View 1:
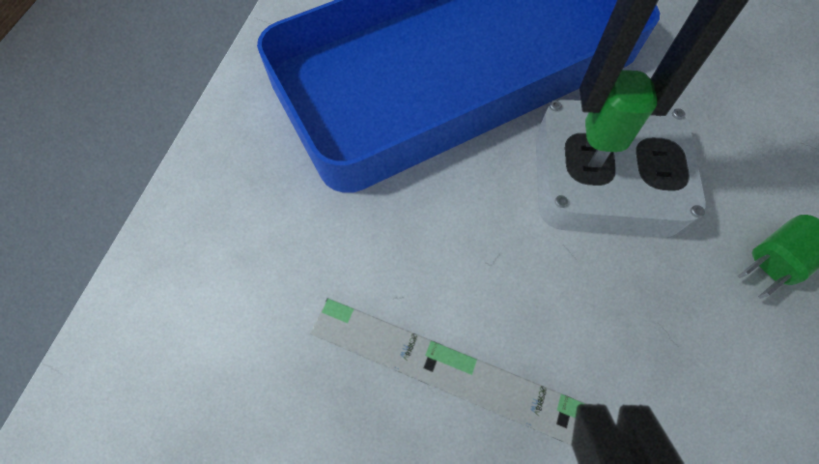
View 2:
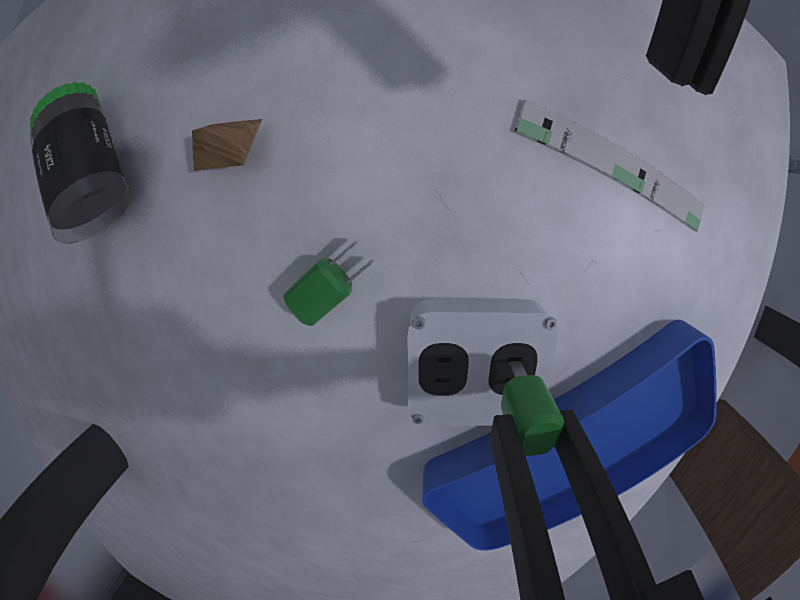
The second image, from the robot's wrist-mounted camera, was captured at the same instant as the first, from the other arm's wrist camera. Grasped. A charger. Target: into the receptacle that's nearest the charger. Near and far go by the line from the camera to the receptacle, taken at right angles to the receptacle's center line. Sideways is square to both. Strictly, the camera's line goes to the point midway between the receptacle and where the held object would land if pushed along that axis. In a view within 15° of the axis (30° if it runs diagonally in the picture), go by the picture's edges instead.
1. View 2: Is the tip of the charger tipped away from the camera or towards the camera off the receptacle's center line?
Towards
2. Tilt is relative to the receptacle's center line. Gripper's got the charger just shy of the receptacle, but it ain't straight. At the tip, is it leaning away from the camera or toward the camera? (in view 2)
Toward
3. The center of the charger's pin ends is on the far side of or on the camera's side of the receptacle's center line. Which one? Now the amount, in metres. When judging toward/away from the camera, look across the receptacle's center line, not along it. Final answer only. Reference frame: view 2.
0.000 m
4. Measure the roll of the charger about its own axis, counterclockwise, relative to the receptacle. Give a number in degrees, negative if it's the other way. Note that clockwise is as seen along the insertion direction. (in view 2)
0
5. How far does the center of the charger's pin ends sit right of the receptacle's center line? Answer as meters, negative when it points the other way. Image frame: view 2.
-0.001
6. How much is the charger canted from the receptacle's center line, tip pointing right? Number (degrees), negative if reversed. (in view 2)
0
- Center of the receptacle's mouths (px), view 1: (590, 158)
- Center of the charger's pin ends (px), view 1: (593, 156)
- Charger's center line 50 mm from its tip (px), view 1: (633, 86)
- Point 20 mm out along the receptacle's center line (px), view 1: (605, 136)
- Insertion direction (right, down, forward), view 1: [0.00, 0.40, 0.92]
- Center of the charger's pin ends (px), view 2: (512, 372)
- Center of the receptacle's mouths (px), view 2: (513, 370)
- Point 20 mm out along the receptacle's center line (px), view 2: (522, 391)
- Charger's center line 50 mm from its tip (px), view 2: (540, 439)
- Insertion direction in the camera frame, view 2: [0.08, -0.31, 0.95]
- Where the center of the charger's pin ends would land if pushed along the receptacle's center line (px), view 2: (511, 370)
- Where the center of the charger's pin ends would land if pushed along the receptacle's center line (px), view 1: (591, 158)
